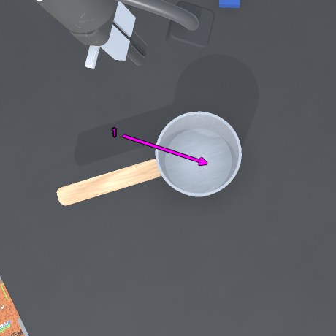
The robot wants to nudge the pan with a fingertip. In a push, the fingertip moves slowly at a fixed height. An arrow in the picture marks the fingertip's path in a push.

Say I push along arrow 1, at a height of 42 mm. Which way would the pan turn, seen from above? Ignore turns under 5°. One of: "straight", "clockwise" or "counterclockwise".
straight

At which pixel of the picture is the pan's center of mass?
[189, 160]

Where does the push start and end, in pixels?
From [124, 136] to [205, 163]
